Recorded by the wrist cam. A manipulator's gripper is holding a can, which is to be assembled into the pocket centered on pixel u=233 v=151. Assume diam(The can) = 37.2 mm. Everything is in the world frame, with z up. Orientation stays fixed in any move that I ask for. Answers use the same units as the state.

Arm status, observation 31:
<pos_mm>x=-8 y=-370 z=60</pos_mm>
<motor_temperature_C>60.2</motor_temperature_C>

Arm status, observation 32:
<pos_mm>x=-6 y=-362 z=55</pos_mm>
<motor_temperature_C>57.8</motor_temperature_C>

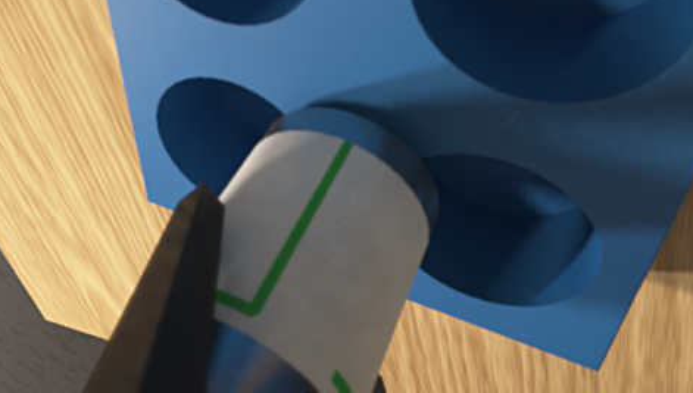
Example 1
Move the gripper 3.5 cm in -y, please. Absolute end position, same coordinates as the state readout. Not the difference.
x=-6 y=-397 z=55
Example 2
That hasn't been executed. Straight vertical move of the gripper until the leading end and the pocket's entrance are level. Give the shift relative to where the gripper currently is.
x=0 y=0 z=-1
